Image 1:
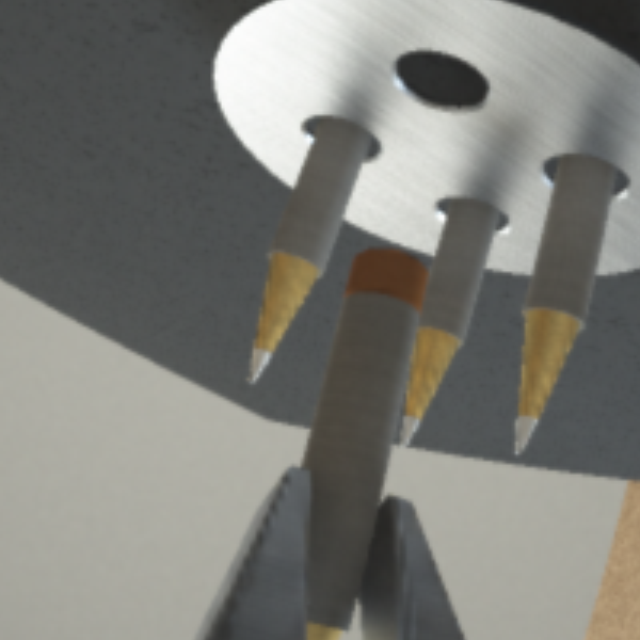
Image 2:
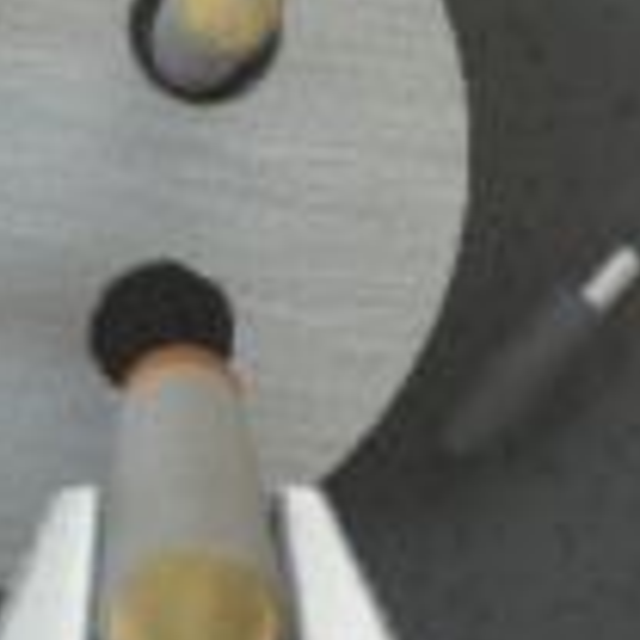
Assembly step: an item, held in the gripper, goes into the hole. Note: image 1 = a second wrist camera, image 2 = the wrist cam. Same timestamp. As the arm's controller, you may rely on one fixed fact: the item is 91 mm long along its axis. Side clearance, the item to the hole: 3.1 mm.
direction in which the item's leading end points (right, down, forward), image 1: [0.23, -0.84, 0.50]
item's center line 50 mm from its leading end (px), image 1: (325, 544)
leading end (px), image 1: (391, 263)
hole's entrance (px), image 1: (441, 82)
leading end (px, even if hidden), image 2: (181, 405)
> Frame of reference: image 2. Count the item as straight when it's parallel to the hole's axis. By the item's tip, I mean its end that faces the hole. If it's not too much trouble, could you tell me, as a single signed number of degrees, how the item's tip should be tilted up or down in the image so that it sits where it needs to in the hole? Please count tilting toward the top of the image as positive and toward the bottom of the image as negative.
-7°
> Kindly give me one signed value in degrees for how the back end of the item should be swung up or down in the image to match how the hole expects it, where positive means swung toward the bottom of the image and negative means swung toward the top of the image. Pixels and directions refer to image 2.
-7°
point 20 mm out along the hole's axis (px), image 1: (414, 166)
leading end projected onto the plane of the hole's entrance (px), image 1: (451, 74)
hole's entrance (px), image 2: (163, 335)
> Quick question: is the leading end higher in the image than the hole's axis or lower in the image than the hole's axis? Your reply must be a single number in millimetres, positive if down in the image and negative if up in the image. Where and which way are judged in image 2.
4.3
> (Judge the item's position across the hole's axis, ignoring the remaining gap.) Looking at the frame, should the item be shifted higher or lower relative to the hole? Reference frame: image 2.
Higher
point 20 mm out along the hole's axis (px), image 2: (171, 348)
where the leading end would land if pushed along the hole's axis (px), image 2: (162, 366)
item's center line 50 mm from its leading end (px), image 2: (189, 563)
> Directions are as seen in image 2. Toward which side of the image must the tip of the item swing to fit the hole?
Left
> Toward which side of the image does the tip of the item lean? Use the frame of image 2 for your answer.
Right
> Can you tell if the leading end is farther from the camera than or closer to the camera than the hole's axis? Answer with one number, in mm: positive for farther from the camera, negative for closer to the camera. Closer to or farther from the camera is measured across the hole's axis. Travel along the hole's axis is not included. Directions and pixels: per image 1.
-4.0
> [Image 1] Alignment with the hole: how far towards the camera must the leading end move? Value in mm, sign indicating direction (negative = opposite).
-4.0
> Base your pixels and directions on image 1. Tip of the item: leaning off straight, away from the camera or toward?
Away
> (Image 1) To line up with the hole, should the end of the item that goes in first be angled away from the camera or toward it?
toward
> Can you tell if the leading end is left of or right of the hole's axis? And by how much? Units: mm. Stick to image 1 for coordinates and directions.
right, 1.5 mm
